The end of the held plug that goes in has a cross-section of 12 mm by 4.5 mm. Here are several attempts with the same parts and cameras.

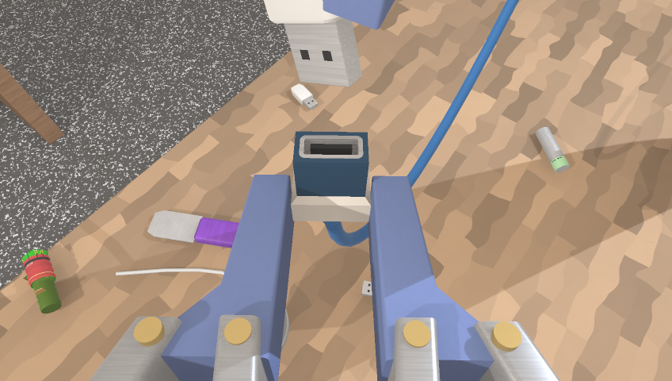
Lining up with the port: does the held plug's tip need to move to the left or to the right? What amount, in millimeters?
0 mm

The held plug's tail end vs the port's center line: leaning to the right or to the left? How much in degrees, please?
13° left

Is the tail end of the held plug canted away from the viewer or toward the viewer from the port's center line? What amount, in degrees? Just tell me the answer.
17° away

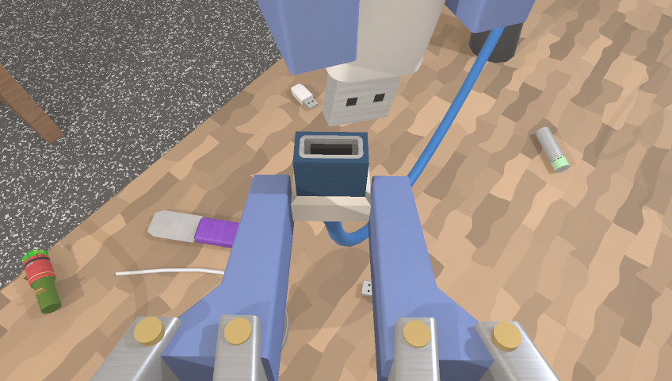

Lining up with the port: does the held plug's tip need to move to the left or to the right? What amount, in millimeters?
5 mm left

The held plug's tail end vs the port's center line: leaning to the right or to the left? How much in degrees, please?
8° right

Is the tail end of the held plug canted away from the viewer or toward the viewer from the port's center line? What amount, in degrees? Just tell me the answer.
0°

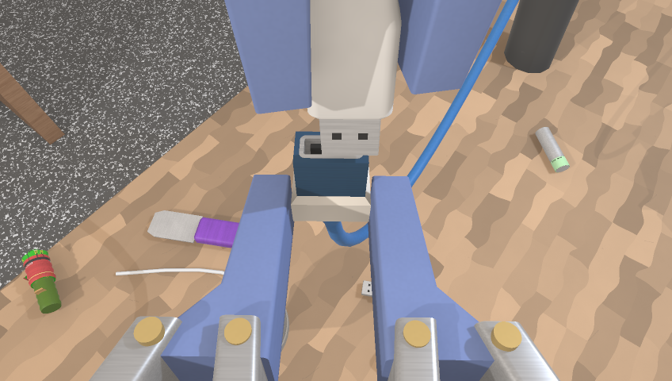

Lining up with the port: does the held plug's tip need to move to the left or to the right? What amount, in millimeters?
4 mm left

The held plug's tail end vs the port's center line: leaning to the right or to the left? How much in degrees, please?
2° left

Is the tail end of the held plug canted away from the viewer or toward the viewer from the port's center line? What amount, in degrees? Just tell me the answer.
3° away

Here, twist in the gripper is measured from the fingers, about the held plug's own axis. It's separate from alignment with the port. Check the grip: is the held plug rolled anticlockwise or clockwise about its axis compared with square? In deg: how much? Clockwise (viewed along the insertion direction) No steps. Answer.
14° clockwise

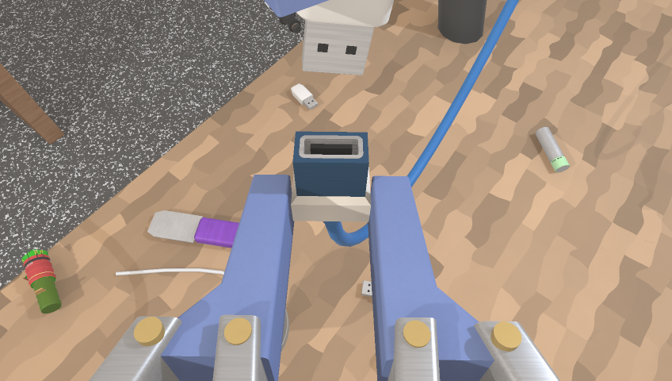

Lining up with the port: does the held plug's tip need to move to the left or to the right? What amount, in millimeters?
0 mm

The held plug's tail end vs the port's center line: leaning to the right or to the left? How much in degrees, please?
8° right

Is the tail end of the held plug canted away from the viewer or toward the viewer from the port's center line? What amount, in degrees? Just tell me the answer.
0°

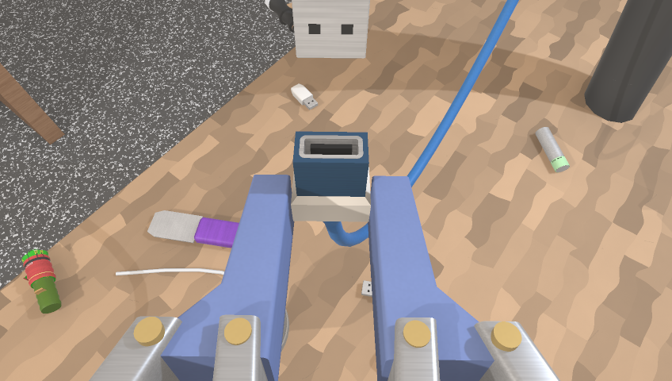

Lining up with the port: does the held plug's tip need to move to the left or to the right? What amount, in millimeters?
0 mm

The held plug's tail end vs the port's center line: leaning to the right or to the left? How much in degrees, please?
0°

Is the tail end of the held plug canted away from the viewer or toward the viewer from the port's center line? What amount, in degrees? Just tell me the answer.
0°

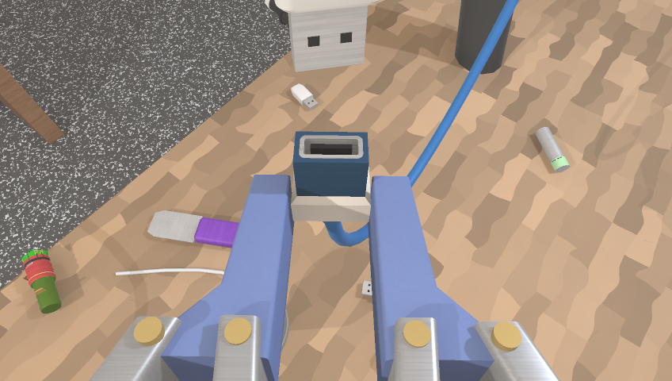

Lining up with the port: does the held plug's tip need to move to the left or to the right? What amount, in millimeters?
1 mm right

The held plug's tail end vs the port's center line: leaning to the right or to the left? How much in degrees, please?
0°

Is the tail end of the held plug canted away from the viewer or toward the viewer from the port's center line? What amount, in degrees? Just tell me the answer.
0°

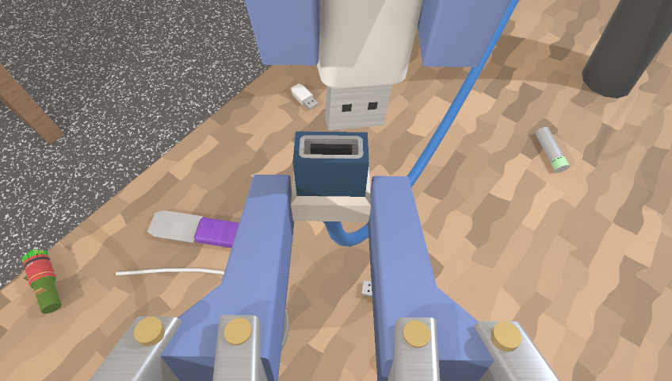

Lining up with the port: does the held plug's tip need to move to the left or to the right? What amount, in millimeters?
5 mm left

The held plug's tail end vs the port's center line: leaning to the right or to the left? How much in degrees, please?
3° right

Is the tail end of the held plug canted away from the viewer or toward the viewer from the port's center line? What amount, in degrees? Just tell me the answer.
4° away

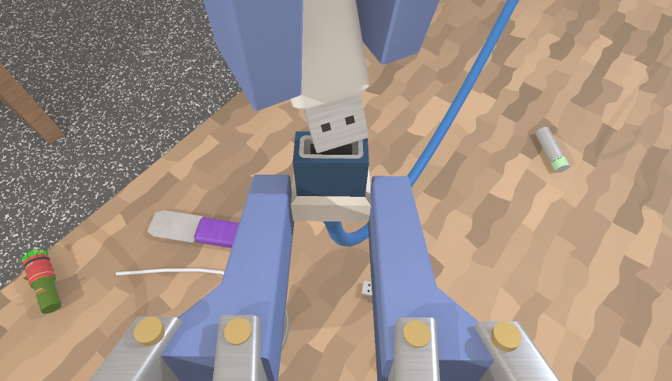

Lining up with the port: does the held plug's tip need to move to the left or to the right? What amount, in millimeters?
2 mm left

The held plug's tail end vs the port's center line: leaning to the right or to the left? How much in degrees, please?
12° left

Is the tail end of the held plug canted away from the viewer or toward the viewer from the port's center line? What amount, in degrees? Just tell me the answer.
15° away

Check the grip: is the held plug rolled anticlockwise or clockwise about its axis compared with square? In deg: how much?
16° clockwise
